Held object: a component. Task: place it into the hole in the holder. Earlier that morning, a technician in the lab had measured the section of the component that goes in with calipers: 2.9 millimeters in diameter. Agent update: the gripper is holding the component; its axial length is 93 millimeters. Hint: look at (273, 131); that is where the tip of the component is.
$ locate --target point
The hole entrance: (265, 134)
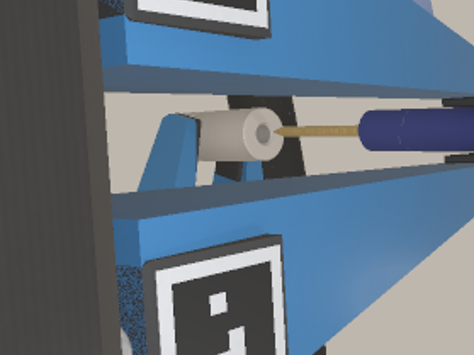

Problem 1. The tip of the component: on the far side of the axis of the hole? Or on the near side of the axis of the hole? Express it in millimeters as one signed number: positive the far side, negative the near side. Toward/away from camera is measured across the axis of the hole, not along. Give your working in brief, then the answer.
Tip at (273, 131), hole at (265, 134)
Gap along the axis ≈ 1.3 mm
Pushed straight in, it lands at (270, 131)
Its miss has a component of 5.7 px to the far side
Scale that way ≈ 2.71 px/mm
Offset = 5.7 / 2.71 = 2.1 mm
So: +2.1

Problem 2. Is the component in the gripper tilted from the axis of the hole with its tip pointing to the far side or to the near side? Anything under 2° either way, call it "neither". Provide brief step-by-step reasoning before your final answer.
Tip at (273, 131)
50 mm back along its center line: (415, 130)
If it were straight, that would be at (418, 125)
The difference has a component of 2.7 px to the near side
At about 2.38 px/mm, that's 2.7 / 2.38 = 1.1 mm
Its tail end leans asin(1.1 / 50) = 1° that way, so its tip points to the far side
So: neither

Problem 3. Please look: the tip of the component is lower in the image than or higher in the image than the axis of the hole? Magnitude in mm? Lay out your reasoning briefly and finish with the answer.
Tip at (273, 131), hole at (265, 134)
Gap along the axis ≈ 1.3 mm
Pushed straight in, it lands at (270, 131)
Its miss has a component of 2.1 px toward the top of the picture
Scale that way ≈ 3.55 px/mm
Offset = 2.1 / 3.55 = 0.6 mm
So: 0.6 mm higher

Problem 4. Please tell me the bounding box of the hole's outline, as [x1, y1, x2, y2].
[257, 124, 272, 143]

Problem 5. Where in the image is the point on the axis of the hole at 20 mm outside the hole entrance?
(317, 132)

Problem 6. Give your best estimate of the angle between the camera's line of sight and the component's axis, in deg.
42
